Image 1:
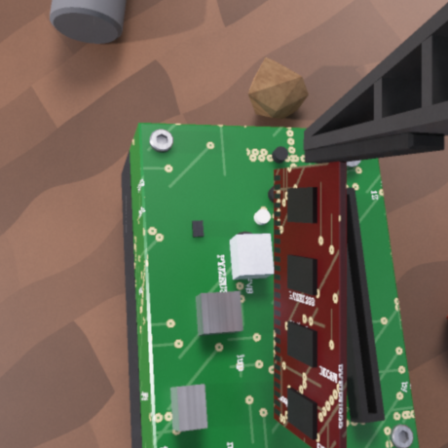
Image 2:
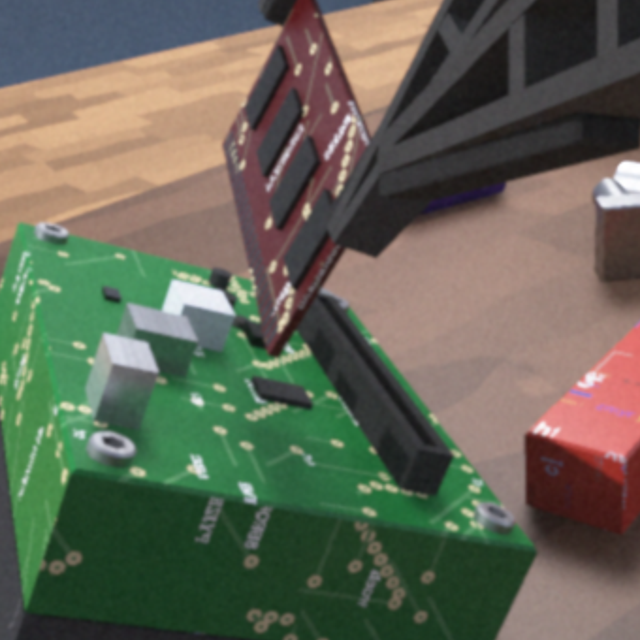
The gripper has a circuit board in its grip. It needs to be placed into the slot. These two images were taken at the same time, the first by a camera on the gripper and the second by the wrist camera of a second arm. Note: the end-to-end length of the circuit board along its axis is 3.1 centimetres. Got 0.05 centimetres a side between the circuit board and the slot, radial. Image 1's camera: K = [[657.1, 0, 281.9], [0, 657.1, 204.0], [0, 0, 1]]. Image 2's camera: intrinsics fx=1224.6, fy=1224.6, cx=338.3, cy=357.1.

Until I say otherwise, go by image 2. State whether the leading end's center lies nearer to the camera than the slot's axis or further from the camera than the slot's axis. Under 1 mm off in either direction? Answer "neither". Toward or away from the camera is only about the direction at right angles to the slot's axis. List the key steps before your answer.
Image 2: leading end at (246, 240), slot at (370, 362)
Image 1: leading end at (276, 293), slot at (358, 299)
Let g be the gap along the axis, d the offset away from image 2's camera, and s the offset to the right in image 2
s ≈ -25.4 mm
In image 2 it looks 10.2 mm out along the axis: 0.95 g + 0.31 d + 0.02 s = 10.2
In image 1 it looks -6.7 mm across the axis (down is positive): -0.81 d + 0.58 s = -6.7
Solving: g = 14.5 mm, d = -9.9 mm
So: Nearer

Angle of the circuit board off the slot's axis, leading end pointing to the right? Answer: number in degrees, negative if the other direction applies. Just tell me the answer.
-10

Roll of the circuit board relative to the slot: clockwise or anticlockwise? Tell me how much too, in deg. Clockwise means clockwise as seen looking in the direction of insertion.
0°

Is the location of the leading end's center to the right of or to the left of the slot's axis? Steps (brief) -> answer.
Leading end at (246, 240), slot at (370, 362)
Gap along the axis ≈ 14.6 mm
Pushed straight in, it lands at (216, 324)
Its miss has a component of 157.0 px to the left
Scale that way ≈ 6.19 px/mm
Offset = 157.0 / 6.19 = 25.4 mm
So: Left

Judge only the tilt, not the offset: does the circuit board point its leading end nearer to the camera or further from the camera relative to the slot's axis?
Further

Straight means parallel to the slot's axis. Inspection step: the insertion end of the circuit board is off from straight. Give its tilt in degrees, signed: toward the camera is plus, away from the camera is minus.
-13°
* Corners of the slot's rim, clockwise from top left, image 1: (340, 194), (349, 194), (377, 413), (368, 414)
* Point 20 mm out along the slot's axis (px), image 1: (395, 287)
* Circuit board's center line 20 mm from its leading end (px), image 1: (316, 306)
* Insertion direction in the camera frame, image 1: [-0.32, 0.27, 0.91]
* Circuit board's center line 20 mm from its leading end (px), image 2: (306, 134)
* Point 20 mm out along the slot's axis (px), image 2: (414, 252)
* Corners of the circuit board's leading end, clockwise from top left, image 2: (221, 147), (230, 150), (276, 355), (266, 352)
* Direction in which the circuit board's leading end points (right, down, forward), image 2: [-0.47, 0.72, 0.51]
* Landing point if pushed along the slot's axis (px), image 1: (258, 302)
